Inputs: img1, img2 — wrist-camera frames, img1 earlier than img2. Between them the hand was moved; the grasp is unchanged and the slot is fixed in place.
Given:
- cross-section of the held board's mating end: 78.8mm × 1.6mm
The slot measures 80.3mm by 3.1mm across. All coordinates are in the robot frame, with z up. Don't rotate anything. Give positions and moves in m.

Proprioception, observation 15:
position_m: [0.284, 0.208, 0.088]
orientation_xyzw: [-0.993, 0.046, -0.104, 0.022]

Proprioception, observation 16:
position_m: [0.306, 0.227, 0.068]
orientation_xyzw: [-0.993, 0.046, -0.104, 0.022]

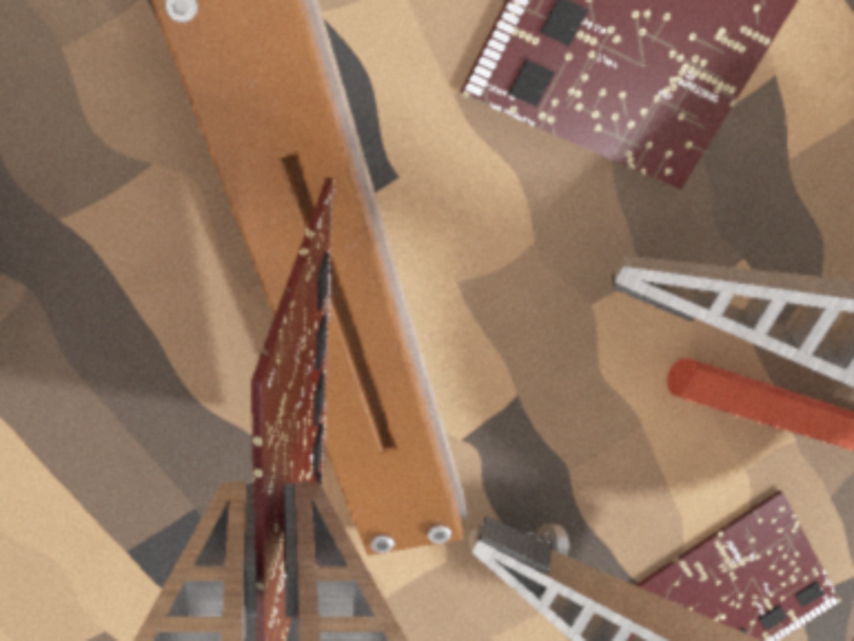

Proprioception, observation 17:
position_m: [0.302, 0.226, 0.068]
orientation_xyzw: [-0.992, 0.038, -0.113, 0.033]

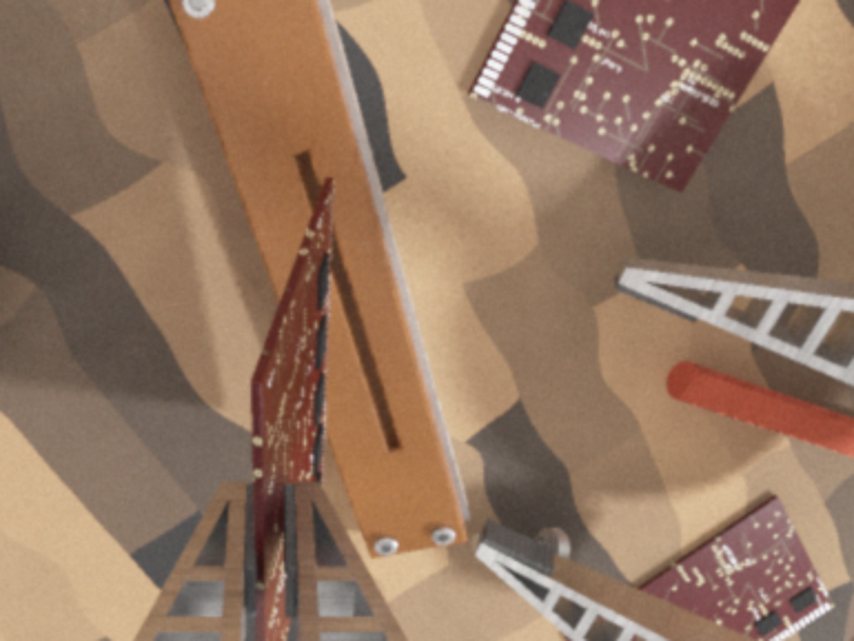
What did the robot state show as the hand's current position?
[0.302, 0.226, 0.068]
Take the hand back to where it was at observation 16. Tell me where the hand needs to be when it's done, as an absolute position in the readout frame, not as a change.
[0.306, 0.227, 0.068]
